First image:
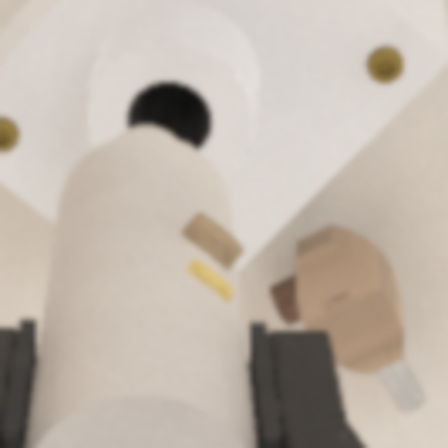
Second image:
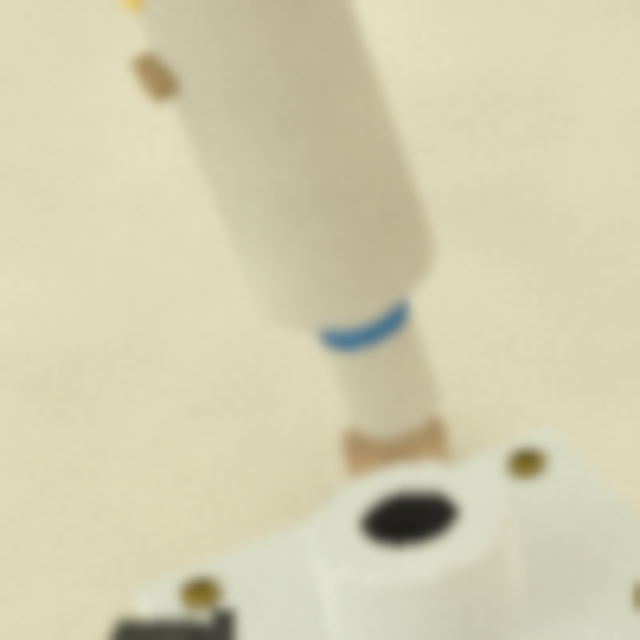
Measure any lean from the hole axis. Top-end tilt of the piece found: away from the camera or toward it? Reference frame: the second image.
The top end is tilted 4° toward the camera.

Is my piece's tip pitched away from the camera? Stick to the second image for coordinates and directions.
Yes.

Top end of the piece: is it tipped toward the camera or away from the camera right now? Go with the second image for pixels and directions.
toward

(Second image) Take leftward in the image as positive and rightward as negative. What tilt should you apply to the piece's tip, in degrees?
8°

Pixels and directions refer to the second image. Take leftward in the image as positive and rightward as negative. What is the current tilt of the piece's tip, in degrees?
-8°

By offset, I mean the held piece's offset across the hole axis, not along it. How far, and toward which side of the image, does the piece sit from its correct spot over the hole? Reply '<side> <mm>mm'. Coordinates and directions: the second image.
right 0.8mm

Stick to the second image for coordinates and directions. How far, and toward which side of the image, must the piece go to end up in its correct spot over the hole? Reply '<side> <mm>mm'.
left 0.8mm

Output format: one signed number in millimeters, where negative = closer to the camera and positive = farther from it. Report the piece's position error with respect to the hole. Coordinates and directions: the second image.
-1.7

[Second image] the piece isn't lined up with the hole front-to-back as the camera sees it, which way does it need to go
back, away from the camera

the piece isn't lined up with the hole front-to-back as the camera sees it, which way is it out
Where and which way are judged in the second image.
forward, toward the camera
